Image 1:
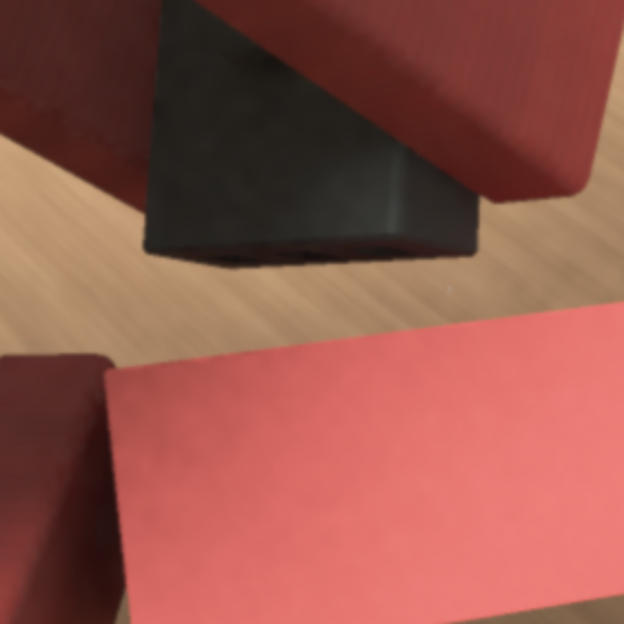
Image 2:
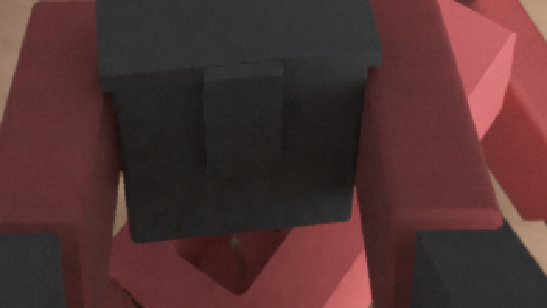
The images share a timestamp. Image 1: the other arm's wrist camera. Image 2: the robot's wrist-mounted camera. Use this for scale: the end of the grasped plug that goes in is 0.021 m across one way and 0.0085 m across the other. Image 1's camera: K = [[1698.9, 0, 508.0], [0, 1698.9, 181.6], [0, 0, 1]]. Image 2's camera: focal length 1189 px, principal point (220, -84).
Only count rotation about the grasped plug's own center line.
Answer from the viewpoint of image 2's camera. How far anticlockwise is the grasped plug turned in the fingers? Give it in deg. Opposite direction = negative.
6

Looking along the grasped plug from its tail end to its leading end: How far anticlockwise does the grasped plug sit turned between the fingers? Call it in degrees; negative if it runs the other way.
6
